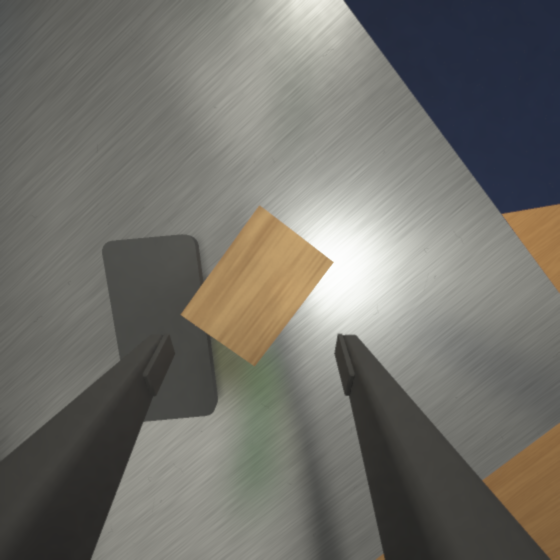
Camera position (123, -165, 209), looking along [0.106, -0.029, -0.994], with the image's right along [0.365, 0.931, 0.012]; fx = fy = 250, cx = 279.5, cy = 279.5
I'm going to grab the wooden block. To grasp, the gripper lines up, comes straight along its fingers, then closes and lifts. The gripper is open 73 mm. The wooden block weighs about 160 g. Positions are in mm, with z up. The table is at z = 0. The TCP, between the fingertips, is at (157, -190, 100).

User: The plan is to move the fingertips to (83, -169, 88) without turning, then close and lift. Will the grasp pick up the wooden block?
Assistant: No.

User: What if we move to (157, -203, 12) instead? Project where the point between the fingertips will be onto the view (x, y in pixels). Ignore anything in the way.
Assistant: (249, 309)

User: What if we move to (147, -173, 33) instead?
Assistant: (279, 287)

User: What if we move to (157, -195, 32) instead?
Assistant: (255, 312)

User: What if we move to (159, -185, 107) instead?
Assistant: (265, 348)

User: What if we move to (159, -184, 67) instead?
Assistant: (269, 322)

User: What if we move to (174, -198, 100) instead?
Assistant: (252, 382)

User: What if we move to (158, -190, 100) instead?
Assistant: (255, 345)

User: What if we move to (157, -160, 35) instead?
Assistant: (301, 294)
